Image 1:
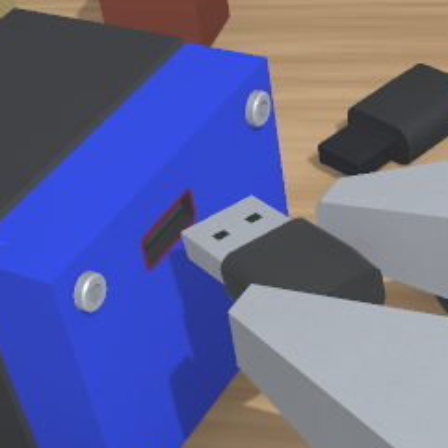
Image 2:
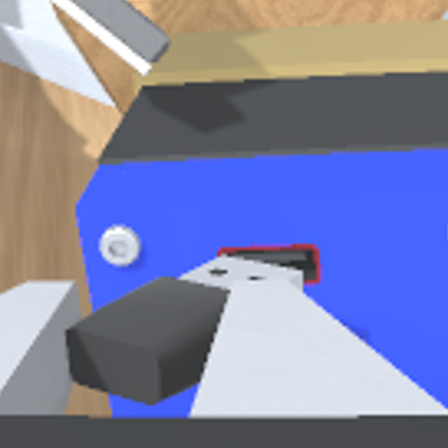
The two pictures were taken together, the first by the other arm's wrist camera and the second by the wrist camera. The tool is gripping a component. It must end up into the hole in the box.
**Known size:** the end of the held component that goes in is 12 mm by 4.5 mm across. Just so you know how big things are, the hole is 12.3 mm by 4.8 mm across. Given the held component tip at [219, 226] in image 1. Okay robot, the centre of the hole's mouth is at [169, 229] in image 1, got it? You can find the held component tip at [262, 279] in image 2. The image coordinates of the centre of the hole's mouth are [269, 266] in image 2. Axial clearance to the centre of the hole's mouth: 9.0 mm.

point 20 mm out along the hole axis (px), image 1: [290, 260]
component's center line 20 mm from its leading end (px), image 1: [299, 279]
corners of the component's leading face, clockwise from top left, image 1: [179, 231], [251, 194], [258, 221], [187, 259]
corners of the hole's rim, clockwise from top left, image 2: [221, 251], [314, 248], [316, 280], [224, 283]
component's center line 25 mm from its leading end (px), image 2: [136, 351]
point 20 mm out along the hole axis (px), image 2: [254, 344]
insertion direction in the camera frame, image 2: [0.02, -0.44, 0.90]
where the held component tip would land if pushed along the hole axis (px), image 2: [268, 247]
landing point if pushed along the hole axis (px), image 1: [166, 213]
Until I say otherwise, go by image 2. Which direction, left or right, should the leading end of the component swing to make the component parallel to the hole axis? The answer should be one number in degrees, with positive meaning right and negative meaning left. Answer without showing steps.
-27.8
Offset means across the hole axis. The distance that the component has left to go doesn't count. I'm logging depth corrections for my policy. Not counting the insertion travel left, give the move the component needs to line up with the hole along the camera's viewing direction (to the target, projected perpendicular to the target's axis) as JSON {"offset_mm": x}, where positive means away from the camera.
{"offset_mm": 3}
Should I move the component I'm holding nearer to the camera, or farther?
I should move it farther.
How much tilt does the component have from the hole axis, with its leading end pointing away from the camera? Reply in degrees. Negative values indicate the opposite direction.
1.3
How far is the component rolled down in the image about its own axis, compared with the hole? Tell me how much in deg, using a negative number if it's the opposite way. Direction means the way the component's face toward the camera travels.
1.4
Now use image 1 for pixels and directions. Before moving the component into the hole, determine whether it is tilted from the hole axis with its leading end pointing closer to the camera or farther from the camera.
farther
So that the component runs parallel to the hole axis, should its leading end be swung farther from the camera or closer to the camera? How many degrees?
closer, 25.4 degrees
